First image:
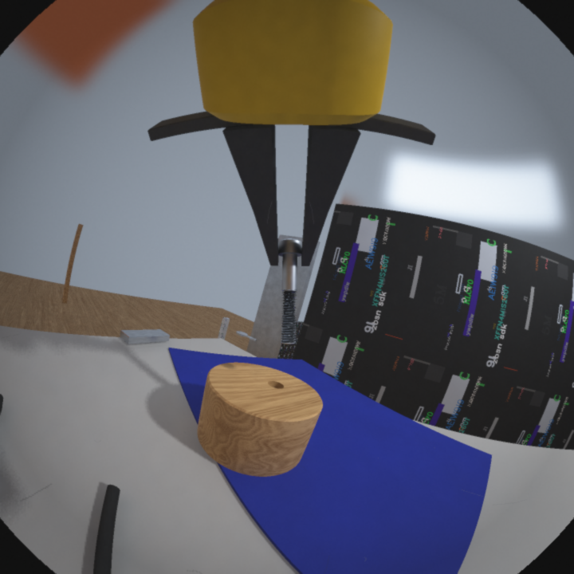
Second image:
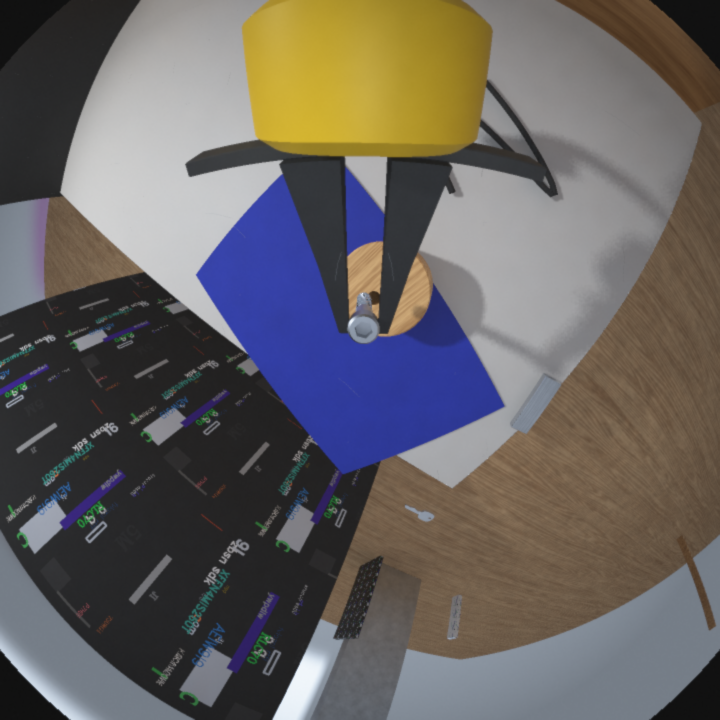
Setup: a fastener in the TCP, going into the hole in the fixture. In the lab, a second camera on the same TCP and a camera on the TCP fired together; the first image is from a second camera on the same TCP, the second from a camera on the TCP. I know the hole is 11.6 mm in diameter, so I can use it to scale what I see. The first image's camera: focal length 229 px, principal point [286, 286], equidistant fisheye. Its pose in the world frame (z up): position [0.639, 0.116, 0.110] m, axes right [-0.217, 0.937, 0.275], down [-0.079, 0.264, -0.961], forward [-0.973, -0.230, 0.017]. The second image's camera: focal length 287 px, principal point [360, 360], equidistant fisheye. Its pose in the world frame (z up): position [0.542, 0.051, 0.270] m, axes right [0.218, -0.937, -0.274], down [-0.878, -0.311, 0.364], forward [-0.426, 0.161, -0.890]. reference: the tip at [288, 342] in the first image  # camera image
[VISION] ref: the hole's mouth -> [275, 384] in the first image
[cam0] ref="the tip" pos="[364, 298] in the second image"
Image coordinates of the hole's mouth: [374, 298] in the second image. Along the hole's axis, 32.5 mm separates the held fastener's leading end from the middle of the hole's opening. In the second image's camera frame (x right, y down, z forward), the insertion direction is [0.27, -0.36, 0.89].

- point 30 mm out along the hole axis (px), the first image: [288, 344]
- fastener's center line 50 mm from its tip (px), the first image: [289, 264]
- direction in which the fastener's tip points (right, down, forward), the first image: [-0.02, 1.00, -0.07]
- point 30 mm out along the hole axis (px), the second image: [364, 305]
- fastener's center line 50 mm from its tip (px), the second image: [363, 320]
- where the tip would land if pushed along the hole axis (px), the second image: [374, 292]
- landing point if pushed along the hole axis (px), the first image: [275, 387]
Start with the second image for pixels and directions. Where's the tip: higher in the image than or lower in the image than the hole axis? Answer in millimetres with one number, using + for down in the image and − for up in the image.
-4.8
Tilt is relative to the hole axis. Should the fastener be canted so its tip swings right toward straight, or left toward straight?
Right
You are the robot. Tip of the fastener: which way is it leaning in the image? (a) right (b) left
b
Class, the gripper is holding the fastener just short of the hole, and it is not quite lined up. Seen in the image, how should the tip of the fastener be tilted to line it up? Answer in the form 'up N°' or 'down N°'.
down 3.1°
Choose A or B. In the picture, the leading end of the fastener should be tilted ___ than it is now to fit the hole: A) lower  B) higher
A
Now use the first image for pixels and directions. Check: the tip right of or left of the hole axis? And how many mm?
left, 0.1 mm
